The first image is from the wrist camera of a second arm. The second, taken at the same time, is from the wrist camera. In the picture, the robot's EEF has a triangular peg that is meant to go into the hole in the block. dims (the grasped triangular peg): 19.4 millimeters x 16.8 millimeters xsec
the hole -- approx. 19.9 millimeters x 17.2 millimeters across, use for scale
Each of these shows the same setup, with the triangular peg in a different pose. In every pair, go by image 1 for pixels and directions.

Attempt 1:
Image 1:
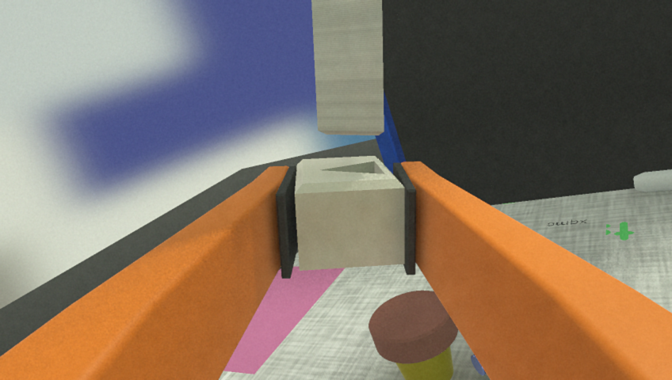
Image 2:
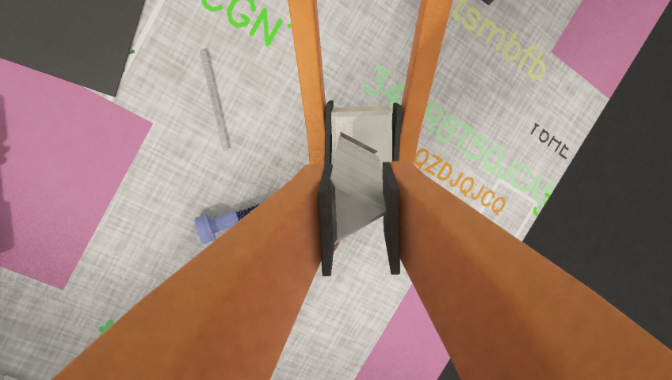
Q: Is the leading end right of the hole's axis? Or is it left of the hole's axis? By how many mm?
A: 0.0 mm
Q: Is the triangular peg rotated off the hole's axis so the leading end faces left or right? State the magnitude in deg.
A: 0°
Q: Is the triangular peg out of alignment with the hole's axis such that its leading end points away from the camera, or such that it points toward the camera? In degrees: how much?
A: 0°
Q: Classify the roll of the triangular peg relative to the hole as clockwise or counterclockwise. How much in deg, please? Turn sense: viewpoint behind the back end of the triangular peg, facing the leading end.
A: 0°
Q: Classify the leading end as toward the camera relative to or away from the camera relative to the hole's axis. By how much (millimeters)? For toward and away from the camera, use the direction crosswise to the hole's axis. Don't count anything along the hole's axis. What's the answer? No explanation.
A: 0.0 mm
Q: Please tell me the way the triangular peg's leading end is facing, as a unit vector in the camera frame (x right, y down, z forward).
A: [0.04, 0.97, 0.23]
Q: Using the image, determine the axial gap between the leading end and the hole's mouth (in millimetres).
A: 10.0

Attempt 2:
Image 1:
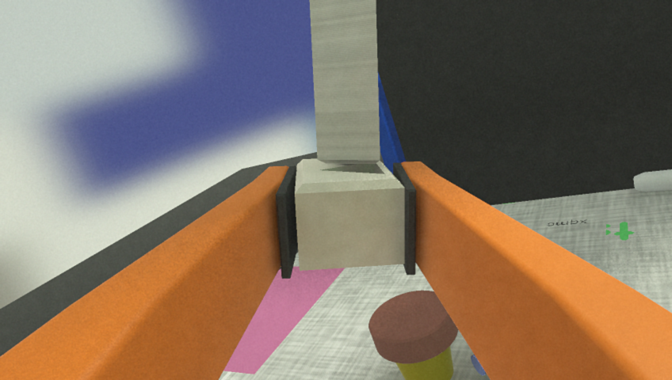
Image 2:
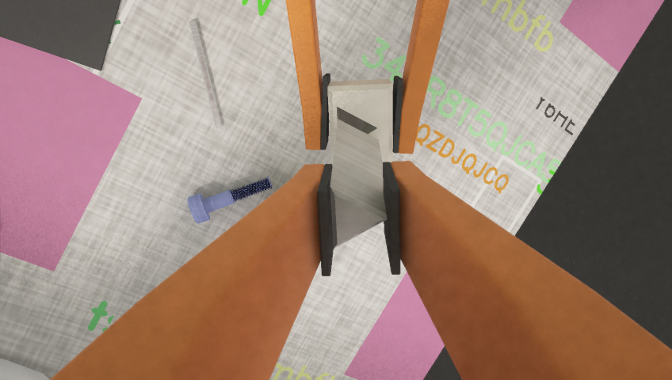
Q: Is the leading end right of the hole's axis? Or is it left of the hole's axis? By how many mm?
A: 0.9 mm left
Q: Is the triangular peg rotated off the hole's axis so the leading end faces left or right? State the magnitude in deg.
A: 0°
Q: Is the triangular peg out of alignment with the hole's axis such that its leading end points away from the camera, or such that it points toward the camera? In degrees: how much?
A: 4° toward
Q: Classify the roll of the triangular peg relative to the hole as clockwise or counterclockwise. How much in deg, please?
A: 0°
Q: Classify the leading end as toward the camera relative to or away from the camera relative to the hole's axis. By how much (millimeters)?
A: 4.5 mm away
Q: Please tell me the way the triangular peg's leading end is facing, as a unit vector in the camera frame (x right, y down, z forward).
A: [0.04, 0.99, 0.17]
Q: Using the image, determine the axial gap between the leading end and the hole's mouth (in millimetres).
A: 1.0

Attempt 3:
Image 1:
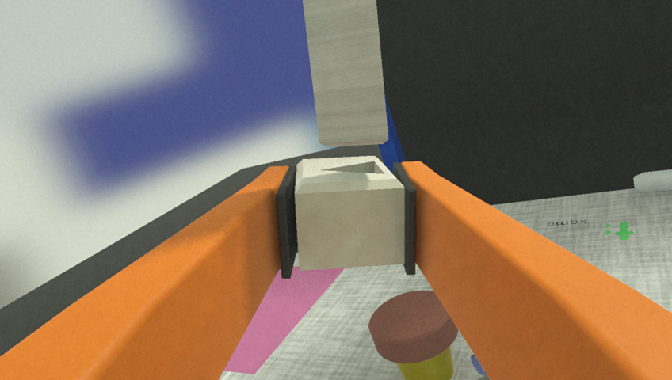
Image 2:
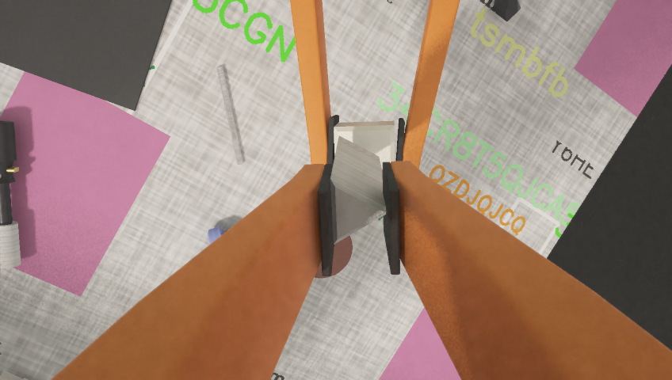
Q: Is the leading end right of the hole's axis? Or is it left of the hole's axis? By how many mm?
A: 0.9 mm right
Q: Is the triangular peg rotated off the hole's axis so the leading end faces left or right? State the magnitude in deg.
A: 4° right
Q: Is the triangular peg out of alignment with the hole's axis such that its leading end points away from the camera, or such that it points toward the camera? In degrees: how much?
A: 2° toward
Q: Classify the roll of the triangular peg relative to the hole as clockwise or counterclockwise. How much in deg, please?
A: 0°
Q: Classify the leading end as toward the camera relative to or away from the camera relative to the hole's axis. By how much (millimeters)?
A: 5.9 mm toward
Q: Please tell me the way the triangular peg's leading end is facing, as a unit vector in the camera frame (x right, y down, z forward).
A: [0.11, 0.97, 0.20]
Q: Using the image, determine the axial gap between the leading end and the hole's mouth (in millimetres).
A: 7.9

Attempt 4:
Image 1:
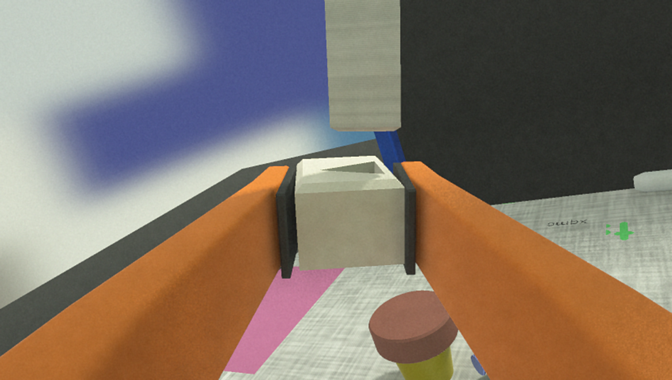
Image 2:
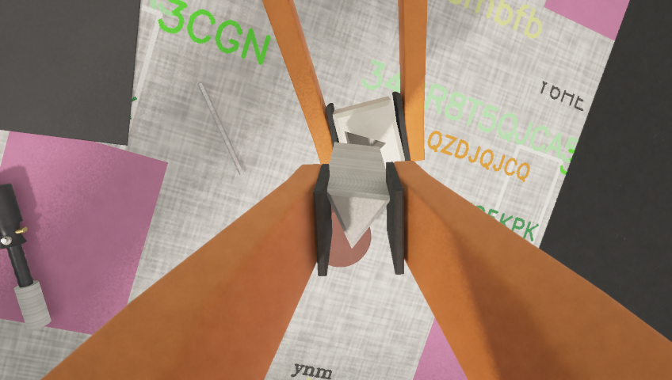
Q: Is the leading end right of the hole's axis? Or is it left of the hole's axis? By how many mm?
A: 3.1 mm right
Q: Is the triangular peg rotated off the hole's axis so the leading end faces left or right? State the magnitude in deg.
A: 0°
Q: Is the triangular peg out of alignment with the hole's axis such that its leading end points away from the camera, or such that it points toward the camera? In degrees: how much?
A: 0°
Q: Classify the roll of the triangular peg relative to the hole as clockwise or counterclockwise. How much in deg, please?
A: 10° counterclockwise
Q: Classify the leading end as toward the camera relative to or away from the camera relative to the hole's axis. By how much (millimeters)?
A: 0.9 mm away
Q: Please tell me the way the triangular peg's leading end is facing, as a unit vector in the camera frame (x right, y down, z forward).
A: [0.04, 0.97, 0.23]
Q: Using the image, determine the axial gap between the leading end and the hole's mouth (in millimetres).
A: 10.8
